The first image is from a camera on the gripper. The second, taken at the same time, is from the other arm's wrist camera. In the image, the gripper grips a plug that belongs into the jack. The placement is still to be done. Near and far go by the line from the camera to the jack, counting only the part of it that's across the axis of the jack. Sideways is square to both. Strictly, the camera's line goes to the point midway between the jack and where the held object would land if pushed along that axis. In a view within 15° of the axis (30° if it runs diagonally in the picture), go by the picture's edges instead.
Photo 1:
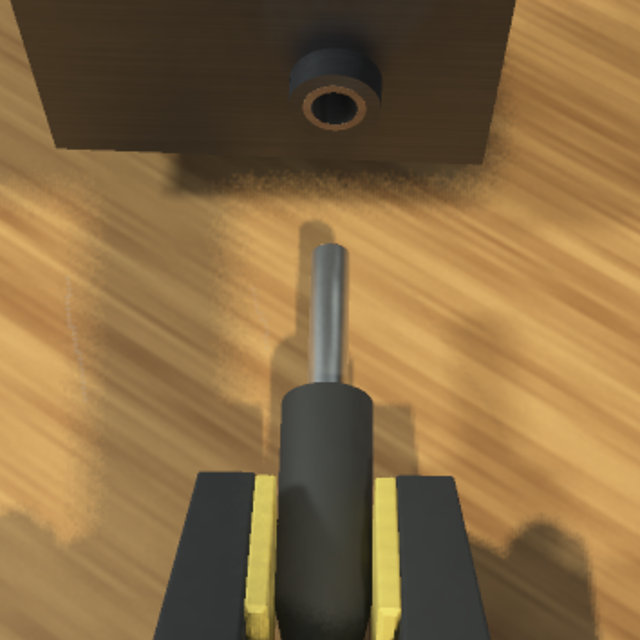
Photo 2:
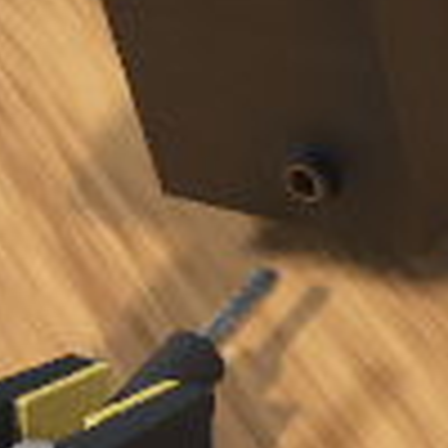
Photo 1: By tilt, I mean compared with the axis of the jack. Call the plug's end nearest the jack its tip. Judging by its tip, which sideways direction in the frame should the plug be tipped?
Right
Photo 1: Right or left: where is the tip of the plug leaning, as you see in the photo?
left
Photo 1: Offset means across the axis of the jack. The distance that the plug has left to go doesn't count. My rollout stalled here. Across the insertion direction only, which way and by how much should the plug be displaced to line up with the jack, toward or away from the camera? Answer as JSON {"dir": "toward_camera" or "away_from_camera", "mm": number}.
{"dir": "toward_camera", "mm": 8}
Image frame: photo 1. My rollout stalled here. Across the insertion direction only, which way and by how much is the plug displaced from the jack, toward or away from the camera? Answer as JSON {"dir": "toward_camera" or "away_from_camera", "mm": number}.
{"dir": "away_from_camera", "mm": 8}
